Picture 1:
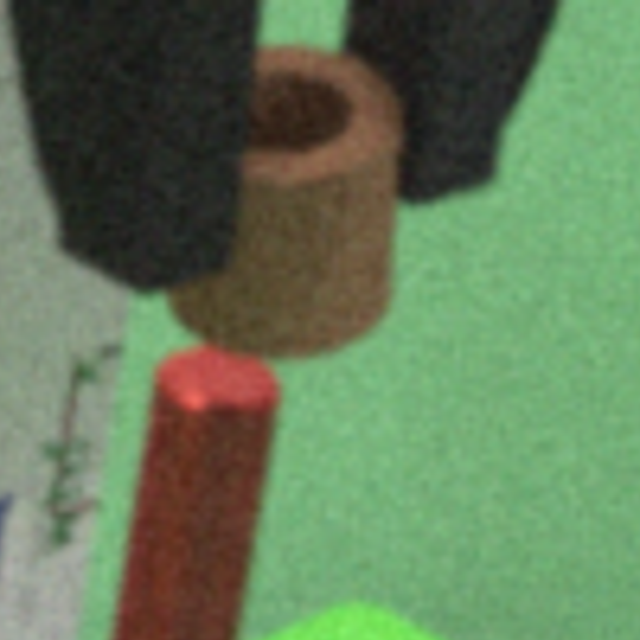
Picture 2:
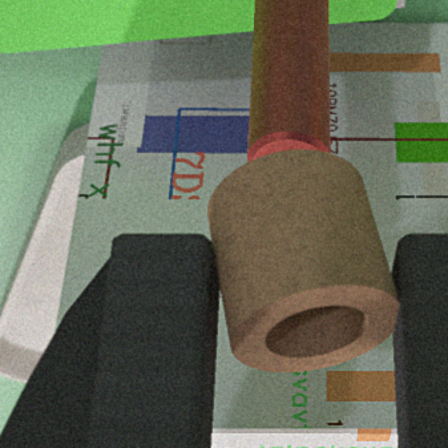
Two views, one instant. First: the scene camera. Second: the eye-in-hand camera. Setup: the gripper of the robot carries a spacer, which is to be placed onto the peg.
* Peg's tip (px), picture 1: (220, 374)
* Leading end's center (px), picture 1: (278, 294)
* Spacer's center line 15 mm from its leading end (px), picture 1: (283, 115)
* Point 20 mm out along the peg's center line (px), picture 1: (264, 117)
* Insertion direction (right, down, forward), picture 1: [-0.11, 0.75, 0.65]
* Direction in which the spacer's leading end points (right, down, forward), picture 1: [0.03, 0.65, 0.76]
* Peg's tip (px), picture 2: (289, 164)
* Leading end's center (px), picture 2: (286, 202)
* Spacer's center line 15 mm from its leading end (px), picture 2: (316, 330)
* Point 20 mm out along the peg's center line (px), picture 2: (286, 324)
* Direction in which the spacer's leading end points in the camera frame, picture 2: [-0.20, -0.87, 0.44]
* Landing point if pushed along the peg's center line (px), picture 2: (287, 139)
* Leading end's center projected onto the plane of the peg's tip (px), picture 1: (260, 399)
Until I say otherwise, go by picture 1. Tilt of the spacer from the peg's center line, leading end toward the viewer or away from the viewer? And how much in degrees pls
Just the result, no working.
Away, 10°
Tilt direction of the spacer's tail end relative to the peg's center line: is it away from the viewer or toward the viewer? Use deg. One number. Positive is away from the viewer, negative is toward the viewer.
-10
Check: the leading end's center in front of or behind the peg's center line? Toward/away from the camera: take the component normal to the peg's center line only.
In front
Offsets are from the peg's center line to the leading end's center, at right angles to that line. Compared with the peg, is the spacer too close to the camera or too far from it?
Too close
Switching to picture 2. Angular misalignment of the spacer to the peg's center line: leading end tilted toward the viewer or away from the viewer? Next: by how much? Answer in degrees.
Away, 1°
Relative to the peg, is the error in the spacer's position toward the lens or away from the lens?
Toward the lens
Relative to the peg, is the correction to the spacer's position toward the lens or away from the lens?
Away from the lens
